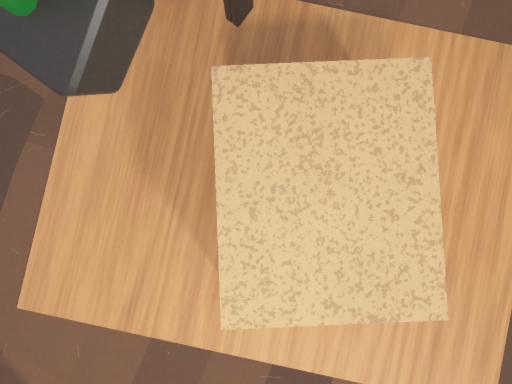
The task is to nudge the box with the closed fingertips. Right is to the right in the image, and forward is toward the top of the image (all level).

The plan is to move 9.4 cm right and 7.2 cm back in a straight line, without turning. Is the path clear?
No.
